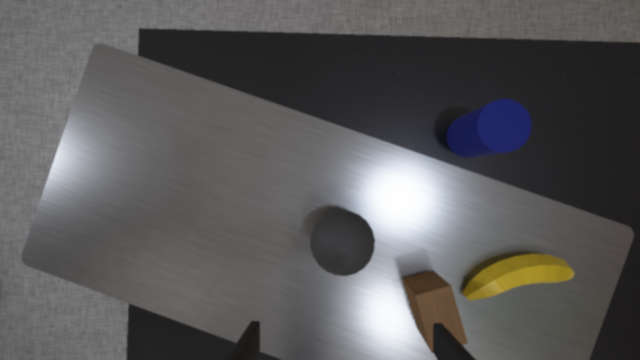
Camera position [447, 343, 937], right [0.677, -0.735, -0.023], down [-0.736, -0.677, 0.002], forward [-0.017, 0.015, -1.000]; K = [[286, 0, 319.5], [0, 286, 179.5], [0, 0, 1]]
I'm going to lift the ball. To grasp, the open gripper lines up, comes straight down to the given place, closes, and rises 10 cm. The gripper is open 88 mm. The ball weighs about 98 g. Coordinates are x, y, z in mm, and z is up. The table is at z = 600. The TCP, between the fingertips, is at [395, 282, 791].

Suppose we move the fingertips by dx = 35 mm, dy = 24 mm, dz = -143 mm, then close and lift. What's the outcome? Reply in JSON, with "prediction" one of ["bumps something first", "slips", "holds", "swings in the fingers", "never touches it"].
{"prediction": "slips"}

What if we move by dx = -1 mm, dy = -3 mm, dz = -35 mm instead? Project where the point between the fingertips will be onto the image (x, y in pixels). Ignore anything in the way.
[345, 311]

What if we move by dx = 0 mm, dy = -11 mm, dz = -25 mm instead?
[356, 327]
